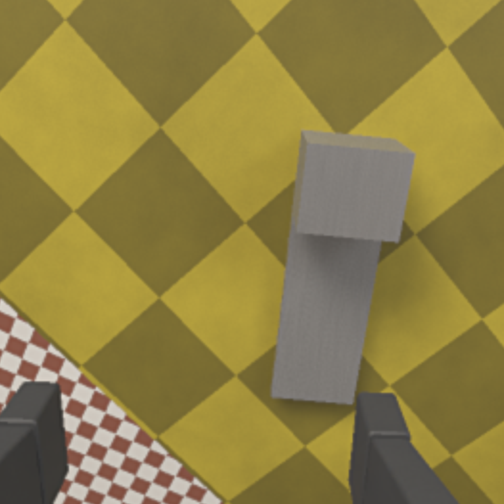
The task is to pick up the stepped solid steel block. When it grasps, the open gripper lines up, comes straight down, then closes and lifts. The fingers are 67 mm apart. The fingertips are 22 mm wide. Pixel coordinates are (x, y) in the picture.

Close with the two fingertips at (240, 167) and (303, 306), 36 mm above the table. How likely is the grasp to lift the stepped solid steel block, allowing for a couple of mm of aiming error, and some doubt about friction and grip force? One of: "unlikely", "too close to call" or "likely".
unlikely
